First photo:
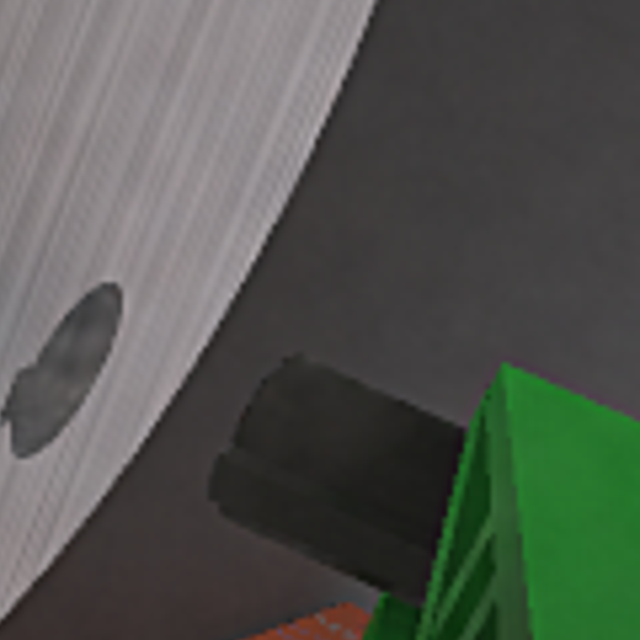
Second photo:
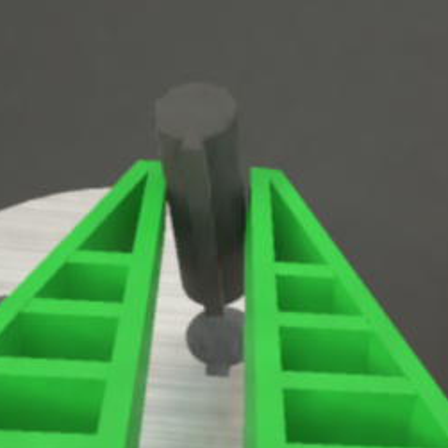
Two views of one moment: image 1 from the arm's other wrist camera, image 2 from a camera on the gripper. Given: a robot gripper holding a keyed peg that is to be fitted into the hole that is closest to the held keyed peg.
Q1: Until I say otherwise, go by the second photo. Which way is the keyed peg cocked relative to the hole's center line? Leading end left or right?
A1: Right
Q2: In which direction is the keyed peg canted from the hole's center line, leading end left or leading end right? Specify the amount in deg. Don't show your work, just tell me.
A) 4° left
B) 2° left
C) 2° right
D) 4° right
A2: D
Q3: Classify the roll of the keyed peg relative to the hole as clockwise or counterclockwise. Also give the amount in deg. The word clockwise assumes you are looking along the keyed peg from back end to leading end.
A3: Counterclockwise, 5°
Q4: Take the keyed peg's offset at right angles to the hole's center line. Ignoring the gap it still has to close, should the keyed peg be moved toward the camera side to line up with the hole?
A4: Yes
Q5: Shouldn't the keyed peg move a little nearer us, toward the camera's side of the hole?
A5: Yes
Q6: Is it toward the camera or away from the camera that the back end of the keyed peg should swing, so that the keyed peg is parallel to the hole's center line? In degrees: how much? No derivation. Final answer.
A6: 0°
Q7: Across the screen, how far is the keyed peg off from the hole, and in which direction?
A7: 1 mm to the left
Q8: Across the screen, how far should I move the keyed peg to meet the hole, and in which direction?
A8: 1 mm to the right
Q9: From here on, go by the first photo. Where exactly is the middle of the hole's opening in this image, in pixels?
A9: (67, 370)
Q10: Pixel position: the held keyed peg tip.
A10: (258, 435)
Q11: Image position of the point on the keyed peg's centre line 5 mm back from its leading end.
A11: (358, 480)
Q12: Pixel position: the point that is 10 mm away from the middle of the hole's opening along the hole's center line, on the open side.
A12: (263, 476)
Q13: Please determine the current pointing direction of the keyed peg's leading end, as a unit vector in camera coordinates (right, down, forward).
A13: [-0.91, -0.41, 0.07]
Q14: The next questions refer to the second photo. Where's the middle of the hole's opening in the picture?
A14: (222, 336)
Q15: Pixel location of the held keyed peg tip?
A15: (216, 280)
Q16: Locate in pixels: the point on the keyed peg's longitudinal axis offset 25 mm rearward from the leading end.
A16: (196, 121)
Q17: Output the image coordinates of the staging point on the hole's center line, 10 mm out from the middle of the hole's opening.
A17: (222, 285)
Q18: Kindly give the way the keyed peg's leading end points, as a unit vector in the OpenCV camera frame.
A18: [0.02, 0.68, 0.74]
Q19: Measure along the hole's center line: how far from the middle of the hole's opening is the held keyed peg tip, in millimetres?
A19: 9 mm
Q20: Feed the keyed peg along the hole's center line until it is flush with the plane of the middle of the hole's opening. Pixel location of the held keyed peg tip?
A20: (217, 323)
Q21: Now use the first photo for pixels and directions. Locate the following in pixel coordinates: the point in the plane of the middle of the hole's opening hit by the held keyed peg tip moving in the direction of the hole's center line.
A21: (91, 345)
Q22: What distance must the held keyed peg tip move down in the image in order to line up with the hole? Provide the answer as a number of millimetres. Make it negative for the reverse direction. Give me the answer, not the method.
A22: 2
